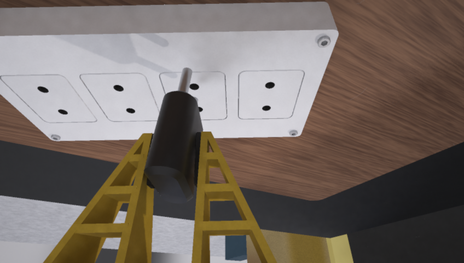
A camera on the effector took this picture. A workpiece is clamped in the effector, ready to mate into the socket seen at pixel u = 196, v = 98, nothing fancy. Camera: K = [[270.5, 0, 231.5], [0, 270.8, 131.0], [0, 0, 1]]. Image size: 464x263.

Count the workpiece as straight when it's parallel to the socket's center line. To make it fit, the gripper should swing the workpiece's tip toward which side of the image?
Left
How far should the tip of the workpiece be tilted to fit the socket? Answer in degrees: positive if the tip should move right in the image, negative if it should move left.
-5°
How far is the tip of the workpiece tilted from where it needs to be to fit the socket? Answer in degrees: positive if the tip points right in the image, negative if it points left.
+5°
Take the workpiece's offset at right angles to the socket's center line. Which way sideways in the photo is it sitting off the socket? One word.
left
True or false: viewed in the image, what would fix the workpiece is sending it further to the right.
True
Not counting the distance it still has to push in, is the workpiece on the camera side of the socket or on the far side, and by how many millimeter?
On the camera side, 20 mm.
